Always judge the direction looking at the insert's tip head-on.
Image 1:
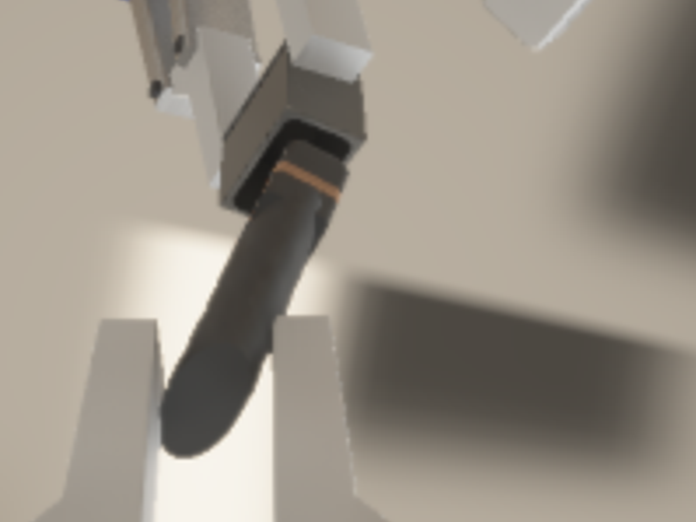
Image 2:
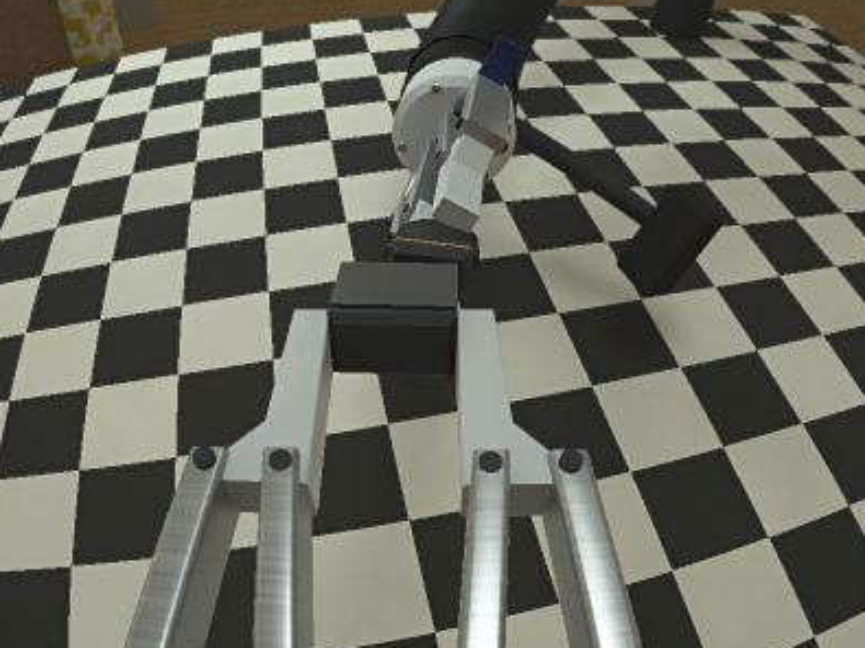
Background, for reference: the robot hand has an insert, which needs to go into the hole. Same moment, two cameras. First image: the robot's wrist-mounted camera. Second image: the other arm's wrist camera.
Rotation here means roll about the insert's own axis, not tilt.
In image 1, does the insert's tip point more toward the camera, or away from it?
away
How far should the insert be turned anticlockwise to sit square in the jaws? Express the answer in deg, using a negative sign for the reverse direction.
-24.5
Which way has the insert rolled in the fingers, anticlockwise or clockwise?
anticlockwise
